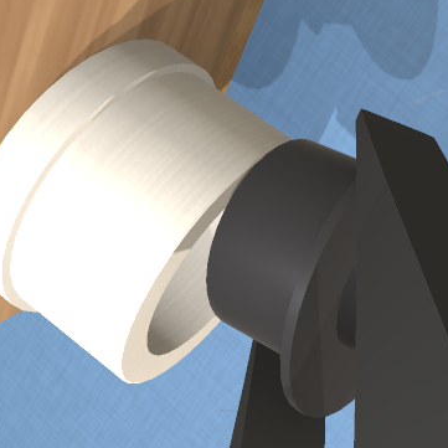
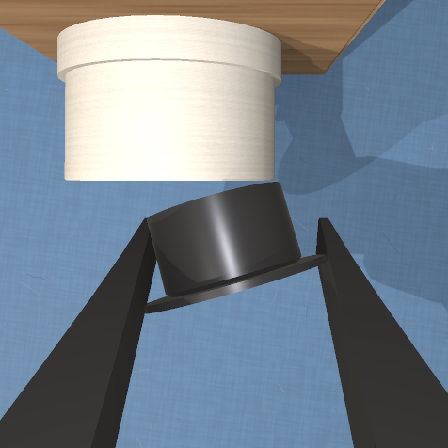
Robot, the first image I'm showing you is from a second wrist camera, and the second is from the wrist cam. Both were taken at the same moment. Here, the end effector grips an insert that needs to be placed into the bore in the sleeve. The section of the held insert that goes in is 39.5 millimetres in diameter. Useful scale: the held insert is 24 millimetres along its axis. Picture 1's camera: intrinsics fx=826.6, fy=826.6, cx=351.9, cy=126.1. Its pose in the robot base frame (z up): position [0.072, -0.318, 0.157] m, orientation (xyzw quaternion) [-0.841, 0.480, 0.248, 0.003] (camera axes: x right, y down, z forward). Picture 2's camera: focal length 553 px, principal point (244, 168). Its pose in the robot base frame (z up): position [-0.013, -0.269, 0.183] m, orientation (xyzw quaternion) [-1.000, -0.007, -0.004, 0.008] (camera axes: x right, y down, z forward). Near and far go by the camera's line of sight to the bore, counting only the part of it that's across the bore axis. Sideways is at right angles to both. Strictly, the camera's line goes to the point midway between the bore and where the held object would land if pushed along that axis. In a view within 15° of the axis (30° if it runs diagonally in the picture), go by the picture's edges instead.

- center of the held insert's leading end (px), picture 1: (274, 232)
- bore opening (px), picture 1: (222, 263)
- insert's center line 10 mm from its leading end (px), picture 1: (315, 251)
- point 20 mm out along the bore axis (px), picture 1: (300, 321)
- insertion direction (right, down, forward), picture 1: [-0.81, -0.53, 0.25]
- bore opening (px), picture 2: (172, 180)
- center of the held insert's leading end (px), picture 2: (214, 202)
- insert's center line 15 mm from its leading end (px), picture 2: (228, 252)
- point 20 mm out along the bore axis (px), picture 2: (172, 250)
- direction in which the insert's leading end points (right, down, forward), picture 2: [-0.27, -0.95, 0.15]
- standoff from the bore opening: 6.3 mm
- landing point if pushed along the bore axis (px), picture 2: (214, 180)
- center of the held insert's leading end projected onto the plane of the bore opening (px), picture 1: (249, 215)
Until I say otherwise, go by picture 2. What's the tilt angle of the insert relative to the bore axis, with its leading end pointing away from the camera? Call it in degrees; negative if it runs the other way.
+9
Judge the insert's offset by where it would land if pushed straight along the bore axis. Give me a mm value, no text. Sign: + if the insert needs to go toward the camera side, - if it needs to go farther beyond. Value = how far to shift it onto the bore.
1.4
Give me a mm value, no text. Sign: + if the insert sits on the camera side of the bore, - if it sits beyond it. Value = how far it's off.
-1.4
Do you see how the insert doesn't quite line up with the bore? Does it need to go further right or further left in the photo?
It needs to go further left.
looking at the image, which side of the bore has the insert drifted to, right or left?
right
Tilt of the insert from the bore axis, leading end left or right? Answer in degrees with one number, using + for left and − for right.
+15
